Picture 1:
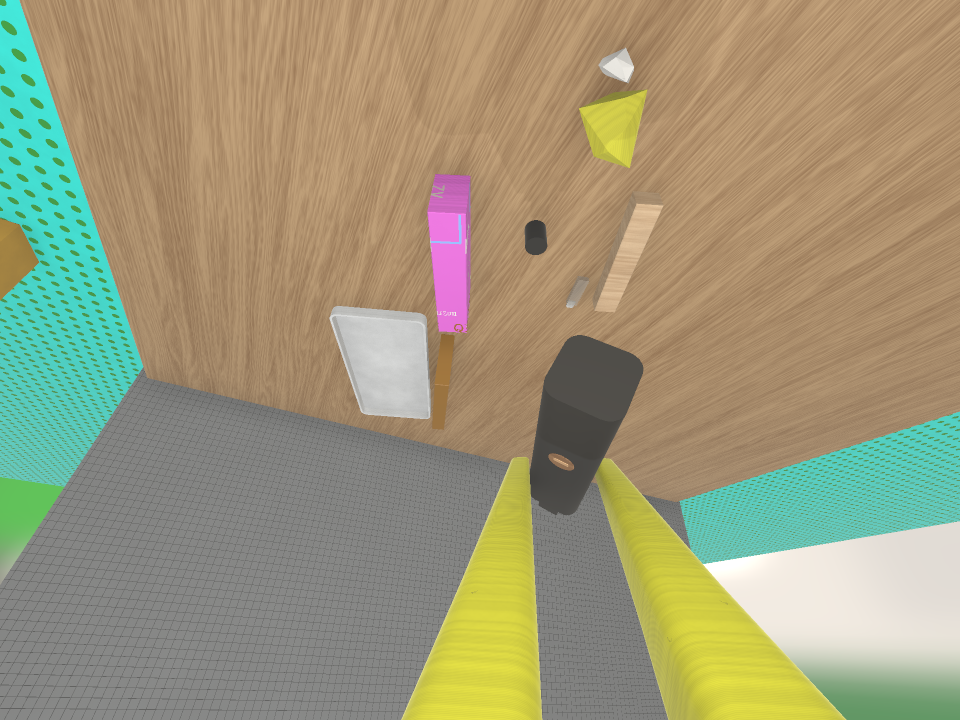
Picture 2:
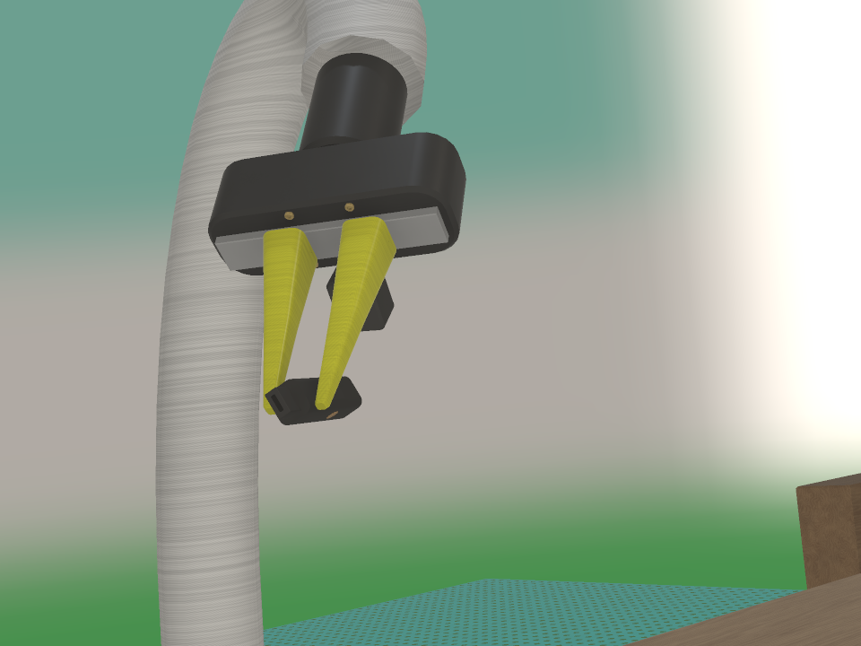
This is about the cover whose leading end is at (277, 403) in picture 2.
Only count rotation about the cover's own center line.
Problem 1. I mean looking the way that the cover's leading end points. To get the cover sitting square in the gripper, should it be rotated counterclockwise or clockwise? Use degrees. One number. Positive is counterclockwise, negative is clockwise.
27

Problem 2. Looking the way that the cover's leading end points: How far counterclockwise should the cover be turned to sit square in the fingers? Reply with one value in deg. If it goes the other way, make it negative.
27

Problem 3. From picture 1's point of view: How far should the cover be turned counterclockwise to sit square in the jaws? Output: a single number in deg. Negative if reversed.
27
